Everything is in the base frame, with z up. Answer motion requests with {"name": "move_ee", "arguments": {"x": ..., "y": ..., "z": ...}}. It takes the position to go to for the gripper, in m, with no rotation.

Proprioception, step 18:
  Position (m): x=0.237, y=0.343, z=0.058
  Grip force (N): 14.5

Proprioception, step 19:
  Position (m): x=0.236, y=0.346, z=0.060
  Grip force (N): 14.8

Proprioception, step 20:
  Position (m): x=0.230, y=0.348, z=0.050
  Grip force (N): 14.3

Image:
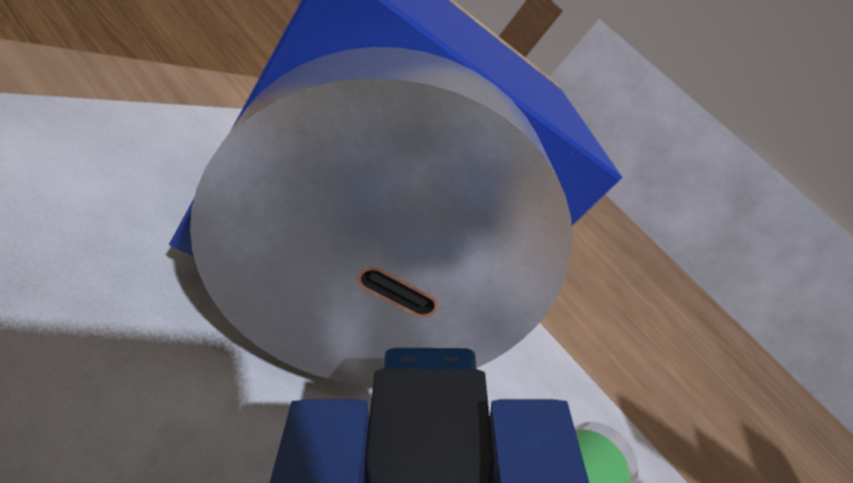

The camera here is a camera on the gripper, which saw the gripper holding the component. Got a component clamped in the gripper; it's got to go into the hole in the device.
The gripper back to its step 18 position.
{"name": "move_ee", "arguments": {"x": 0.237, "y": 0.343, "z": 0.058}}
